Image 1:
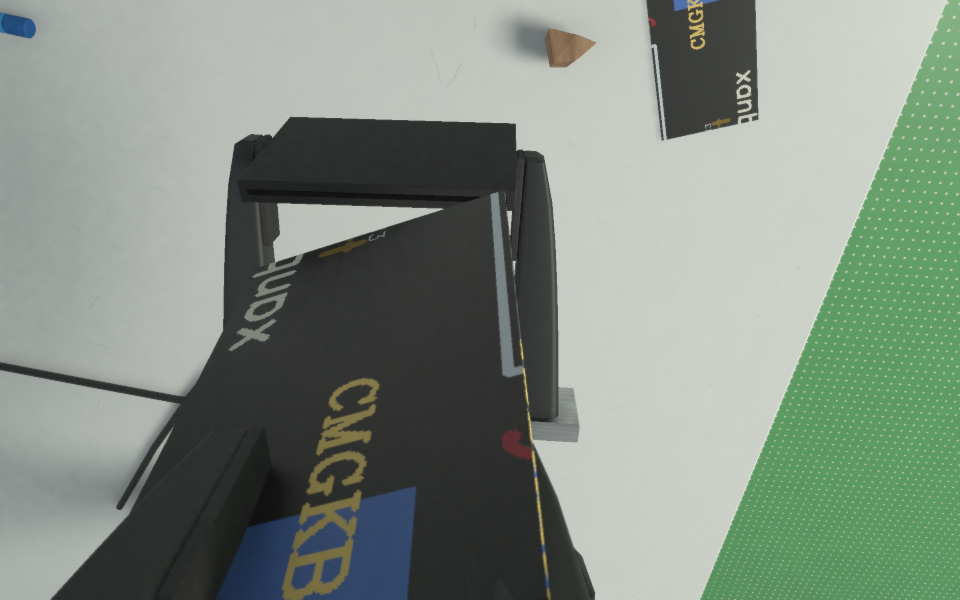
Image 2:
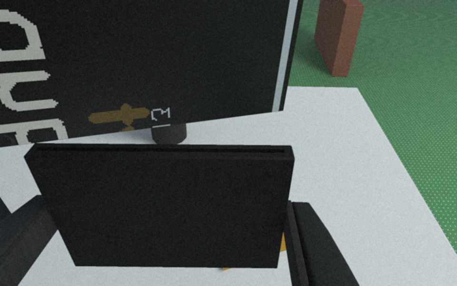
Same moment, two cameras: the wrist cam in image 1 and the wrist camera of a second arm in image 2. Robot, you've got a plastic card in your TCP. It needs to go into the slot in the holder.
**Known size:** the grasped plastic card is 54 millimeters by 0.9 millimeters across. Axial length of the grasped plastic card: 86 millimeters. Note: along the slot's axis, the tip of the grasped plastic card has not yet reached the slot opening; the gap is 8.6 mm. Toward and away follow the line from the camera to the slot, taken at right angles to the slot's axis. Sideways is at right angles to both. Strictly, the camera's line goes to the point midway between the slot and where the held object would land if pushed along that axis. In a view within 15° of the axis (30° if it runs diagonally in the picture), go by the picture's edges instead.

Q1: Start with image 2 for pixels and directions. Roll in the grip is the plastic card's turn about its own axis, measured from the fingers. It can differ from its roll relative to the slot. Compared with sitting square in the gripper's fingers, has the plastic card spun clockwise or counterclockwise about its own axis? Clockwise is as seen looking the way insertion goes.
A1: counterclockwise
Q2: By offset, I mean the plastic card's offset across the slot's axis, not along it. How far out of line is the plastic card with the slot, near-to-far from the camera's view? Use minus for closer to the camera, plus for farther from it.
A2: -4 mm
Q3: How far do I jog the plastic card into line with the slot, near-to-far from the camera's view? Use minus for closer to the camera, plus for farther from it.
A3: +4 mm
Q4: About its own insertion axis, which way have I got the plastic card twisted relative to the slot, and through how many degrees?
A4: Counterclockwise, through 19.5 degrees.
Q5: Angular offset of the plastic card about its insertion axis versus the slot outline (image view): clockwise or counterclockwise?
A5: counterclockwise
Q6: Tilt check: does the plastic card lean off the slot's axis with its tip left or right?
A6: left
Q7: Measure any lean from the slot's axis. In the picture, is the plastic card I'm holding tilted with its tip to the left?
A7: Yes
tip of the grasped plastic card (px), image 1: (376, 232)
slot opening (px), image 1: (376, 196)
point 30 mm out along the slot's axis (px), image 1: (347, 270)
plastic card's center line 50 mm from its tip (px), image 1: (335, 400)
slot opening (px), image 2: (160, 149)
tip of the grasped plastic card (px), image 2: (157, 126)
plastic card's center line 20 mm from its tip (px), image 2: (148, 19)
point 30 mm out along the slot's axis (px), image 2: (138, 4)
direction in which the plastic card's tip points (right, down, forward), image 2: [-0.06, 0.81, 0.59]
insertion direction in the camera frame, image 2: [0.00, 0.81, 0.59]
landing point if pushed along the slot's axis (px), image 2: (162, 160)
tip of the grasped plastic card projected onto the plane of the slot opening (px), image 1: (383, 212)
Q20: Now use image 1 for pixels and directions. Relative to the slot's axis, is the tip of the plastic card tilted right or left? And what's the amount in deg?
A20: left, 2.9°
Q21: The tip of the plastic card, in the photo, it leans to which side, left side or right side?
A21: left
